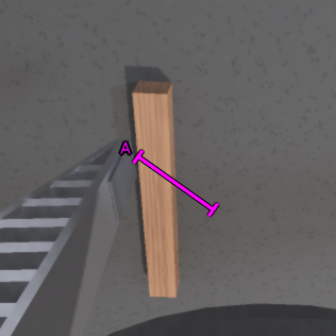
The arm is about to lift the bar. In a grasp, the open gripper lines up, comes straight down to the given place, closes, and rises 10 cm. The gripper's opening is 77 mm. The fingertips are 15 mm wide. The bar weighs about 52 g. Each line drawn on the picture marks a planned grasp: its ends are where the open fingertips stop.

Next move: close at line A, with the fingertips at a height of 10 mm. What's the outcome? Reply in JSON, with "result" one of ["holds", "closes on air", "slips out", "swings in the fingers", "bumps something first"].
{"result": "bumps something first"}
